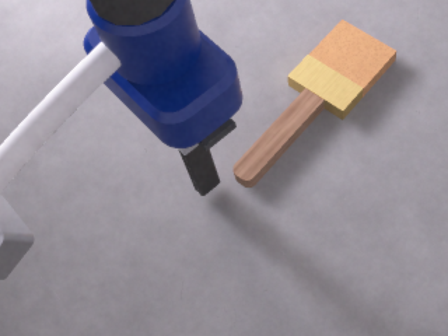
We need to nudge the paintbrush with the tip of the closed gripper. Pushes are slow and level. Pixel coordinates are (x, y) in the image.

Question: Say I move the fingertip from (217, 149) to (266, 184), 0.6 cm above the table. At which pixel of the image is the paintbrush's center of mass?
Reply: (320, 91)

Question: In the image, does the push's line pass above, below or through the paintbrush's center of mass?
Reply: Below it

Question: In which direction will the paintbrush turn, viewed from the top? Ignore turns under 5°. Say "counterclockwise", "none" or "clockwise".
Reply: counterclockwise
